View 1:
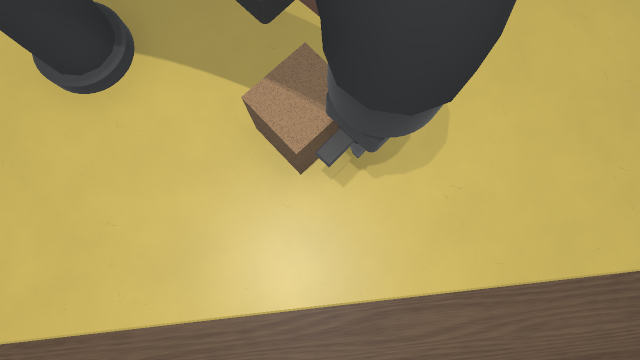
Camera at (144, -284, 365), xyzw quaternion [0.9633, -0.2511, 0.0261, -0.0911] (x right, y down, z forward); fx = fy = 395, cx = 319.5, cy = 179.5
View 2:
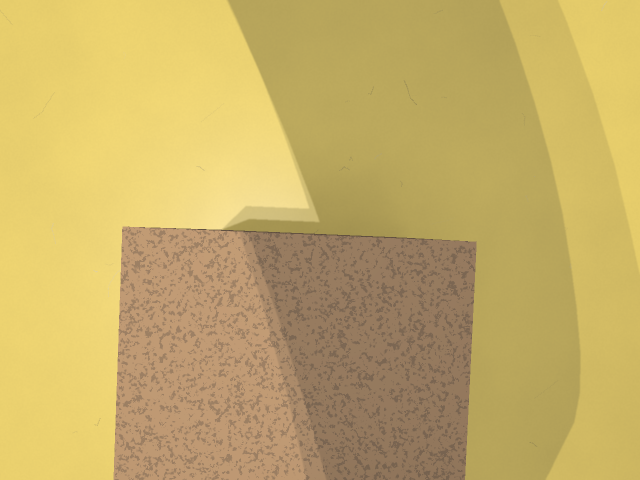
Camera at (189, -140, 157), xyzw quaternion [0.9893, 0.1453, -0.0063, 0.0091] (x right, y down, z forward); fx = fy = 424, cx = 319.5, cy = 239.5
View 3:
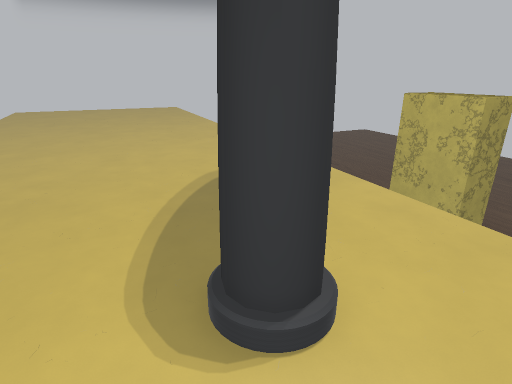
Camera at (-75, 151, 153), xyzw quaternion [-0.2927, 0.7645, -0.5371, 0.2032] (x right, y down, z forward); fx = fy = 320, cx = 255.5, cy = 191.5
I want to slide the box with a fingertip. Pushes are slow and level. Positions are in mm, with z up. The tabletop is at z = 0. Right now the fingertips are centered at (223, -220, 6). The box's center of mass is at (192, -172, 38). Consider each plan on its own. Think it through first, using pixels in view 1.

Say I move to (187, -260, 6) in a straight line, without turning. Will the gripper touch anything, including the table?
Path of the gripper's tip: (358, 152) to (345, 209)
Height above the table: 6 mm to 6 mm
Nothing is in the way.
Answer: No

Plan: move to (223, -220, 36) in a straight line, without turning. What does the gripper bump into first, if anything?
Path of the gripper's tip: (358, 152) to (361, 144)
Height above the table: 6 mm to 36 mm
Nothing is in the way.
Answer: Nothing
